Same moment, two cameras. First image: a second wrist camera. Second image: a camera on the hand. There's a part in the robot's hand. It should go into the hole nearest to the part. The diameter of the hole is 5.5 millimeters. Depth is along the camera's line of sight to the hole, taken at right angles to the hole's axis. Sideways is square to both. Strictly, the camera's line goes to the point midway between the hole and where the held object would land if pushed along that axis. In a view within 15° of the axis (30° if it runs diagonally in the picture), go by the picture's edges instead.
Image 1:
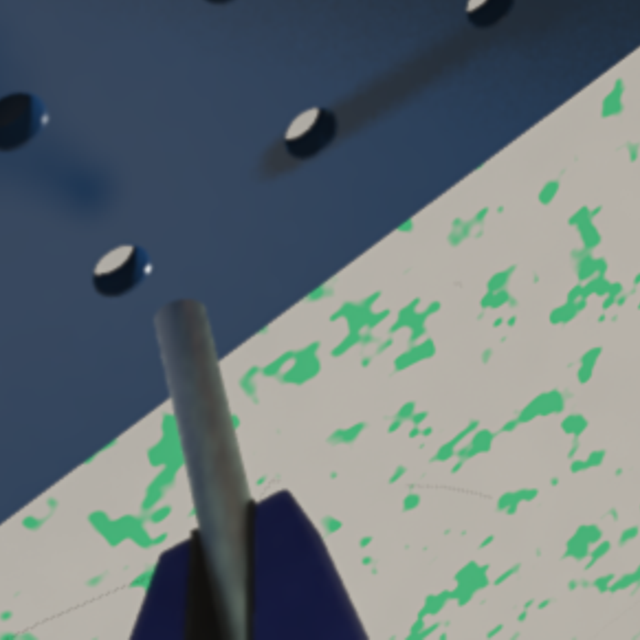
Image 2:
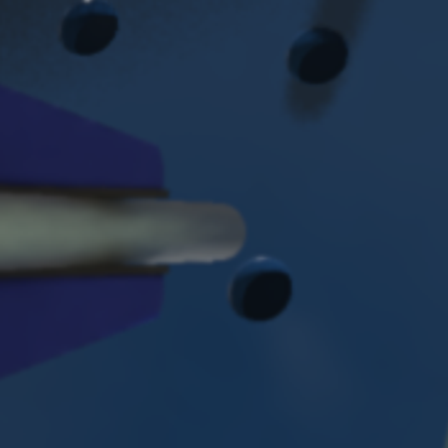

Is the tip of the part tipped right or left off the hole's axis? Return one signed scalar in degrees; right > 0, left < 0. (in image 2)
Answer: 1.6

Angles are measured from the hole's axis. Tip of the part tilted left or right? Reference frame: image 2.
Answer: Right

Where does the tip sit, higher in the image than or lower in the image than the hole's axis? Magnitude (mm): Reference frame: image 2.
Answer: 2.1 mm higher

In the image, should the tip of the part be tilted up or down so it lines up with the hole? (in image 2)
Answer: down

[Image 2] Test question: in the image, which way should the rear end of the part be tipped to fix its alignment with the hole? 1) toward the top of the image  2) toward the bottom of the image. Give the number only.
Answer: 1
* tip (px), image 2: (218, 231)
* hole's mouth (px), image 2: (260, 289)

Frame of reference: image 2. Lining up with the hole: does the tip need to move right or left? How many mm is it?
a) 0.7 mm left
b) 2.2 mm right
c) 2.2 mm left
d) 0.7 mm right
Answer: d
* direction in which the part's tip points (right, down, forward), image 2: [0.17, 0.00, 0.99]
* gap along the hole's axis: 9.9 mm
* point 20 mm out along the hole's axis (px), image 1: (218, 409)
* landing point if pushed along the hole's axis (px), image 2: (253, 266)
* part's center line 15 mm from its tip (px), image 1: (212, 458)
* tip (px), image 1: (180, 316)
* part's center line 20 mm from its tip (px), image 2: (124, 231)
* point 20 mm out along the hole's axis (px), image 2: (185, 217)
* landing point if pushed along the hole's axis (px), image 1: (134, 252)
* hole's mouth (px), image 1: (121, 271)
